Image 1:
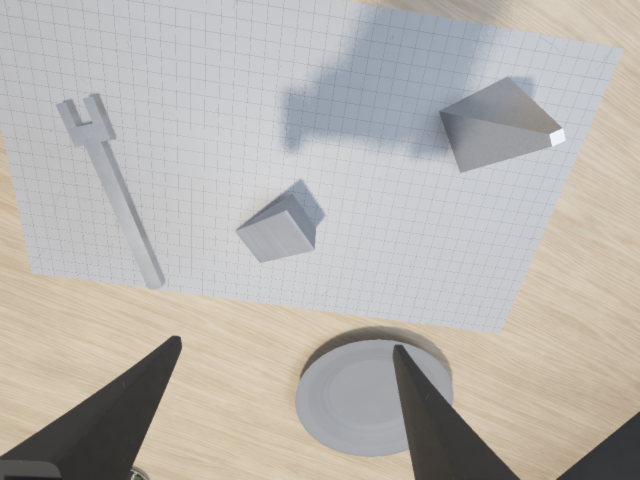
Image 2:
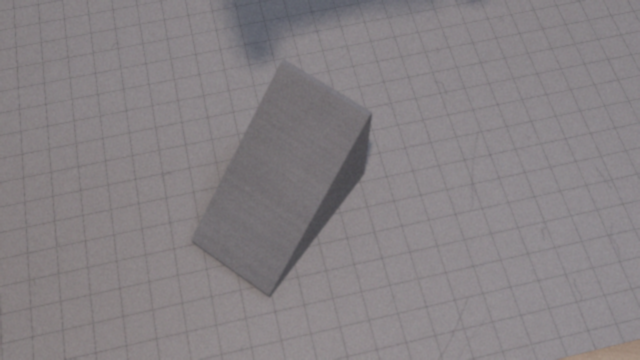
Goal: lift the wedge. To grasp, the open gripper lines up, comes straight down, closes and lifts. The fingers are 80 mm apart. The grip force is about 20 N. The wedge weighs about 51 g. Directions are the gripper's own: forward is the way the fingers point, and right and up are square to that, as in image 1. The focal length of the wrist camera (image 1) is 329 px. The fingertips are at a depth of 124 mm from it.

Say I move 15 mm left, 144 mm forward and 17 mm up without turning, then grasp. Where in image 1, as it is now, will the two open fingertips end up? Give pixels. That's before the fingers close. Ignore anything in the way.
[235, 197] and [339, 201]

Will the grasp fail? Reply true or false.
true
